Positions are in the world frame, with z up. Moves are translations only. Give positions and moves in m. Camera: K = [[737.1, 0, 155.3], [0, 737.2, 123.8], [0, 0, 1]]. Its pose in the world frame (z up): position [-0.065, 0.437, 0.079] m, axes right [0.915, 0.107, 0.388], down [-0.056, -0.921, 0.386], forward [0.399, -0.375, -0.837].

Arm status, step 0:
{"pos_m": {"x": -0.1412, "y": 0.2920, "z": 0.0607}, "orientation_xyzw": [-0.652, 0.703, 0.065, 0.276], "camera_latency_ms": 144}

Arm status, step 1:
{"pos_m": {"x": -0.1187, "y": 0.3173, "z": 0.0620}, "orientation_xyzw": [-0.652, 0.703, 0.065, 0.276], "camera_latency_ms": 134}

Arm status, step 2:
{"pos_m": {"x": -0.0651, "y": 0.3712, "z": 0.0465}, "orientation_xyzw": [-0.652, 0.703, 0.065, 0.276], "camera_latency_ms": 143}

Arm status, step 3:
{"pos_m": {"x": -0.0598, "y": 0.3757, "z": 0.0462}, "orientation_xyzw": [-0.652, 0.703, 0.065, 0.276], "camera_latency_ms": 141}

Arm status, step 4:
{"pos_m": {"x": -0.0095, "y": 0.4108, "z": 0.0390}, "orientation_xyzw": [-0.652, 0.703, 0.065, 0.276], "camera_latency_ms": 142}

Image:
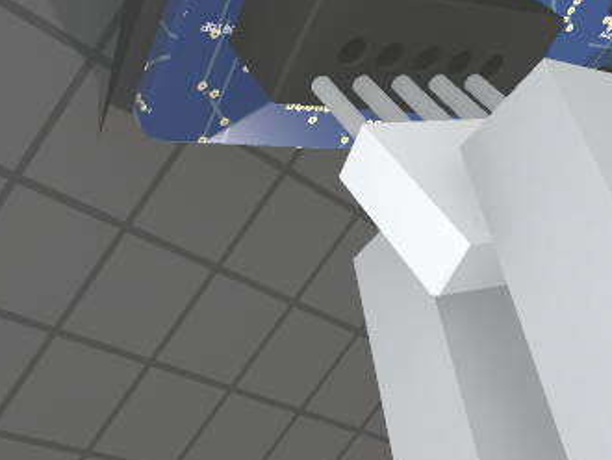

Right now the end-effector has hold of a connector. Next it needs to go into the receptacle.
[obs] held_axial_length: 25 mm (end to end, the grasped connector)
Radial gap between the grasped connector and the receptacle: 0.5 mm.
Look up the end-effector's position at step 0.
{"x": -0.1412, "y": 0.2920, "z": 0.0607}
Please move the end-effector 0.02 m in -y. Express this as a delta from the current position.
{"x": 0.0000, "y": -0.0200, "z": 0.0000}
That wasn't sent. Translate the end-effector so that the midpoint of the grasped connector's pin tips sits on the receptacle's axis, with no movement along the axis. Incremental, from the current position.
{"x": 0.0036, "y": 0.0019, "z": 0.0006}
